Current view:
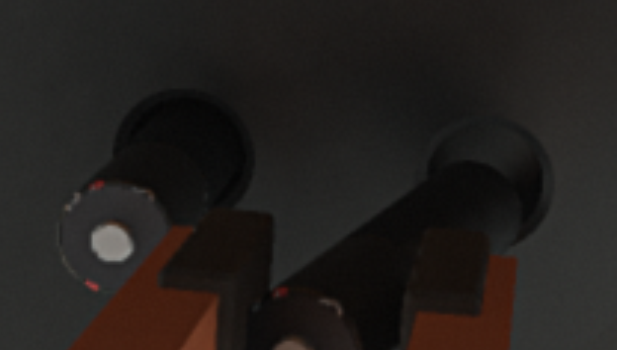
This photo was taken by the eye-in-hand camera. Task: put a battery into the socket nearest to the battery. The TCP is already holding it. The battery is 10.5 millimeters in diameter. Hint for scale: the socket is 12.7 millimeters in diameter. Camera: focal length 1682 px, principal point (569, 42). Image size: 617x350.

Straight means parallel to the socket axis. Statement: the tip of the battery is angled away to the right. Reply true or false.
true
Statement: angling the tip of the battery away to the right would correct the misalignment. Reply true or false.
false
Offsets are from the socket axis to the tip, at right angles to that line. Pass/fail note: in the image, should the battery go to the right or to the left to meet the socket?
To the right
